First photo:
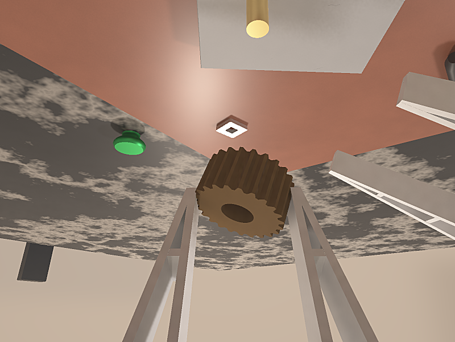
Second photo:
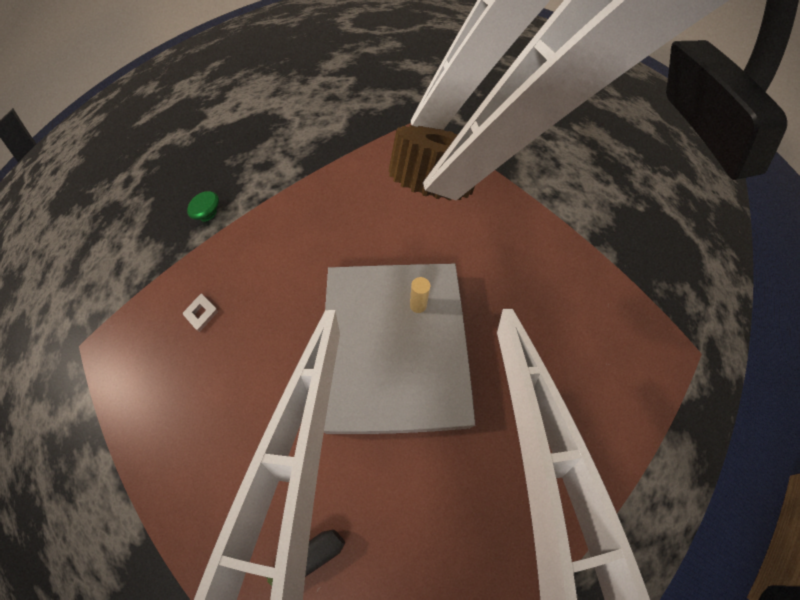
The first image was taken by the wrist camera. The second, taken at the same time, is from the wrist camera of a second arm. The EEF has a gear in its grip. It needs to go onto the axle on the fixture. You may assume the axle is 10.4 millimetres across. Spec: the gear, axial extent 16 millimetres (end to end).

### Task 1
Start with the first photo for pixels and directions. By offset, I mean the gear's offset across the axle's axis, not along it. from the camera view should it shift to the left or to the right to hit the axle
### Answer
to the right
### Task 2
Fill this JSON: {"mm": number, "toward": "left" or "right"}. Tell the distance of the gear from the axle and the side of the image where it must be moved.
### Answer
{"mm": 4, "toward": "right"}
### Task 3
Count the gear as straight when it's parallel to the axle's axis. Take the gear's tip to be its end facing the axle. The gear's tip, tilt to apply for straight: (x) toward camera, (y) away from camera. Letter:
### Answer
x
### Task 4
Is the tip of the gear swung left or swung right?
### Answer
It's swung right.
